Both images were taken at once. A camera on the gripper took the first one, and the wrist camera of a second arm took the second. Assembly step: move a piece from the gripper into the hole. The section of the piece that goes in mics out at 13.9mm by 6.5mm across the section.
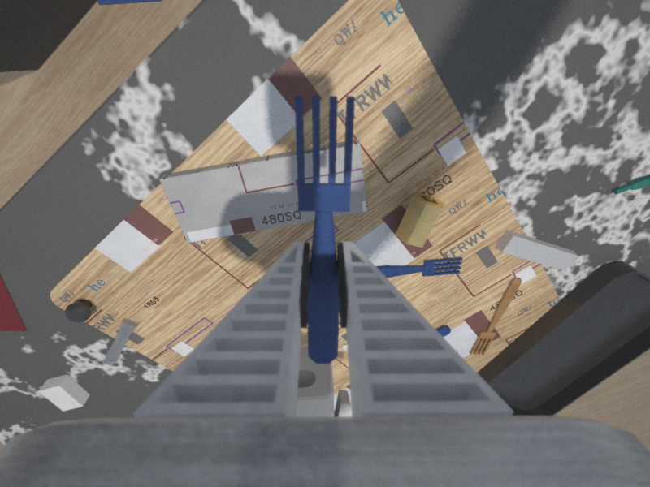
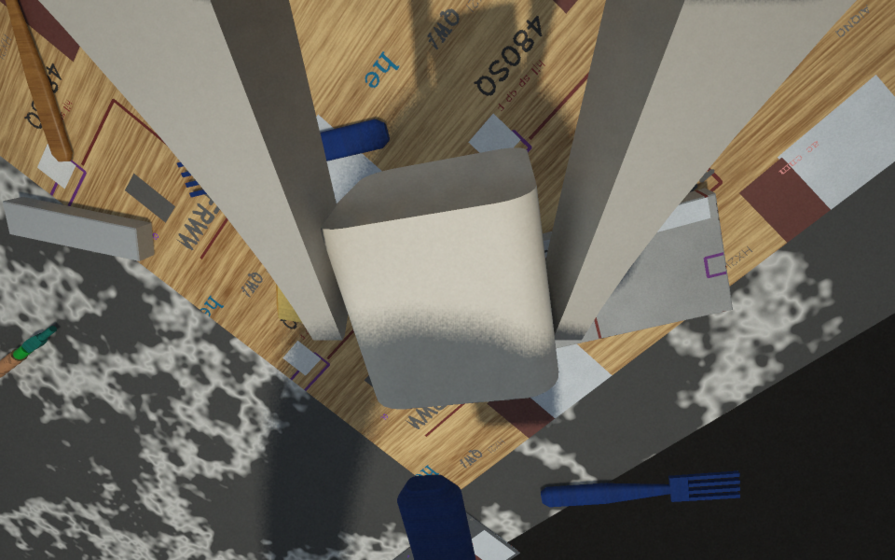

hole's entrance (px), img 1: (298, 378)
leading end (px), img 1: (323, 360)
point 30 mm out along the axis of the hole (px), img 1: (294, 334)
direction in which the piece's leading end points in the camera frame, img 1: [-0.01, 0.89, 0.46]
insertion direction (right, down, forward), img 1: [0.02, 0.90, 0.43]
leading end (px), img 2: (425, 482)
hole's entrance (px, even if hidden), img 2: (472, 364)
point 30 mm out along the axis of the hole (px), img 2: (495, 469)
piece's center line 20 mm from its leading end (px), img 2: (442, 547)
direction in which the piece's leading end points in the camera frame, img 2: [-0.17, -0.90, -0.40]
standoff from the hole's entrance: 22 mm
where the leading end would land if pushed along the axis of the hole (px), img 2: (400, 402)
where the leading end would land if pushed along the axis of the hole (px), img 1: (324, 392)

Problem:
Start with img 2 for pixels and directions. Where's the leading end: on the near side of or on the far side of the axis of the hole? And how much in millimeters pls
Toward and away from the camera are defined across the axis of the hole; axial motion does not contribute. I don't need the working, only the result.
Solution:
near side, 6 mm

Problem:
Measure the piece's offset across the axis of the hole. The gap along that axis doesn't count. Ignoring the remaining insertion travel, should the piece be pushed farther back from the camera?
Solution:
Yes.

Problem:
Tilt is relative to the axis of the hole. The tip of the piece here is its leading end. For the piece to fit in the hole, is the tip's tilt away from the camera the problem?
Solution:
Yes

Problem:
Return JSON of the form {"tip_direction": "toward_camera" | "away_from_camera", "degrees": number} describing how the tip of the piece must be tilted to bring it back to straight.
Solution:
{"tip_direction": "toward_camera", "degrees": 1.8}

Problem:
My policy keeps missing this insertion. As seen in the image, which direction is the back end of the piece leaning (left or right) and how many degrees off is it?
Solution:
Left, 2.1 degrees

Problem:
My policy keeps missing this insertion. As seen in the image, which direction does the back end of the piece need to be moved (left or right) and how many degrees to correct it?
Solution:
Right, 2.1 degrees

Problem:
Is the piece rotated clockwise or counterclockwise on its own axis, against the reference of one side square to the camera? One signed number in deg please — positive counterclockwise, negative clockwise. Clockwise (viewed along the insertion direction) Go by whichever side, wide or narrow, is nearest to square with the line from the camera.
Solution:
17.4

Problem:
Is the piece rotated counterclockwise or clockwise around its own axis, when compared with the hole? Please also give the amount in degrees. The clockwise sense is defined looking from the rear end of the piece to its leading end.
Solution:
clockwise, 2.2 degrees

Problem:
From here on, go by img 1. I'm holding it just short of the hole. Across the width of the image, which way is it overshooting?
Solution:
To the right.

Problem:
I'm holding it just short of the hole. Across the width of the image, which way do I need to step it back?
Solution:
To the left.
